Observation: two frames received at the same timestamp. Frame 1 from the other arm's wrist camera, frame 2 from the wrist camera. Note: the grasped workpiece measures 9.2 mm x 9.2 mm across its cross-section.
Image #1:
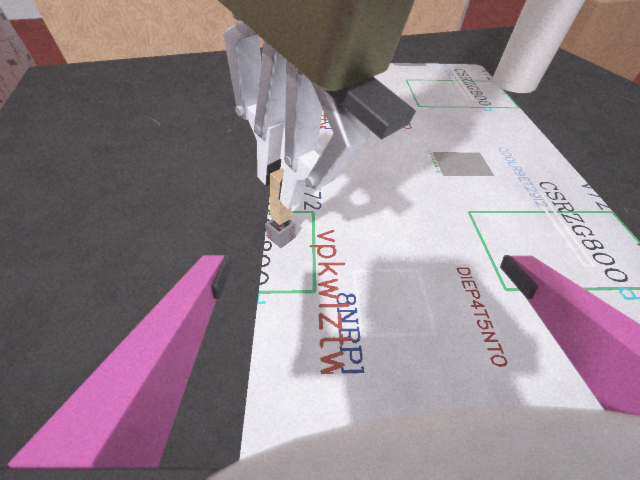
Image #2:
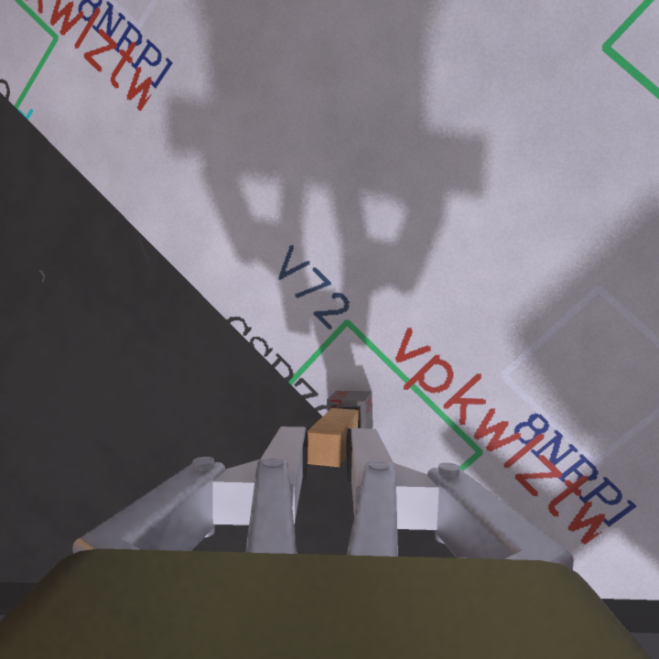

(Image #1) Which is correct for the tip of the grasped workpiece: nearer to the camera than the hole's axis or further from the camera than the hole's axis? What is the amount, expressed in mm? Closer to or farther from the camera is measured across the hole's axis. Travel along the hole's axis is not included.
0.2 mm nearer
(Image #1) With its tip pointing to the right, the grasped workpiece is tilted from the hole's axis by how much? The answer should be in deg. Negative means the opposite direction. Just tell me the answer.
-5.1
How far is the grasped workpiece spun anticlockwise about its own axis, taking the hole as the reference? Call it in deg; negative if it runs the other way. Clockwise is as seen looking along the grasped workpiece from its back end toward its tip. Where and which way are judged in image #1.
-3.3
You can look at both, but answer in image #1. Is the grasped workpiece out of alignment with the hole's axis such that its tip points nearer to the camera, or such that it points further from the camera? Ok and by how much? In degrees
0.3° nearer
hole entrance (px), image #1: (280, 223)
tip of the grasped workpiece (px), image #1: (280, 218)
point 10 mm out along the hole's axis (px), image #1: (278, 212)
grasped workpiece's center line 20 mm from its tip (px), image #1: (281, 194)
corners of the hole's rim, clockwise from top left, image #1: (269, 223), (280, 215), (290, 222), (279, 230)
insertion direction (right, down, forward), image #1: [-0.03, 0.64, 0.77]
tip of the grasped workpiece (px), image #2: (344, 422)
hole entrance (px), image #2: (346, 419)
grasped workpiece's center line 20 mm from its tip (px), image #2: (333, 436)
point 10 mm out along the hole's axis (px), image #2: (339, 427)
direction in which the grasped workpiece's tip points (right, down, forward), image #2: [0.20, -0.06, 0.98]
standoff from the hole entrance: 4.7 mm
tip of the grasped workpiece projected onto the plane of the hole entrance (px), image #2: (347, 418)
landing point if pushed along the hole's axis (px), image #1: (281, 223)
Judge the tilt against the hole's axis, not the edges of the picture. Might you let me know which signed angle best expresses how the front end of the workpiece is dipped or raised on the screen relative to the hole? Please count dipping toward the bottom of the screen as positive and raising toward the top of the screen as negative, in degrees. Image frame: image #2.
+4.3°
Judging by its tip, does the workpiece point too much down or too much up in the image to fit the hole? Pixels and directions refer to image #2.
down
